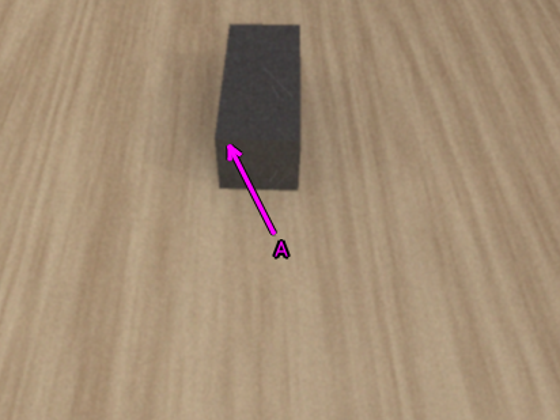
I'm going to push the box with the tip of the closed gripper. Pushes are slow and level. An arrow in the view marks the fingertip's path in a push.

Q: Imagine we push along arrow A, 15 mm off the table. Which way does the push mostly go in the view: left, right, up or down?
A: up

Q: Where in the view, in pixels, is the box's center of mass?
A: [261, 102]

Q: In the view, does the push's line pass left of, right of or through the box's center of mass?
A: Left of it

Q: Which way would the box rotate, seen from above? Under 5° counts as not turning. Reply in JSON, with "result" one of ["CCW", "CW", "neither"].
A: {"result": "CW"}
